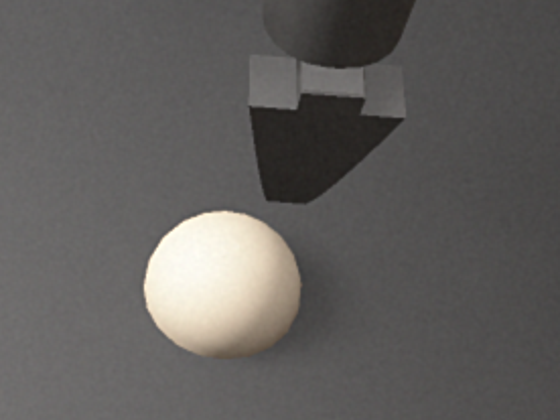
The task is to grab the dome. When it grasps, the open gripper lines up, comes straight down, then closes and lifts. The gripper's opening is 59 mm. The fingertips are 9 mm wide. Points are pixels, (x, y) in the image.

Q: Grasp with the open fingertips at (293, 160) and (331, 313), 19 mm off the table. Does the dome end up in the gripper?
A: No.
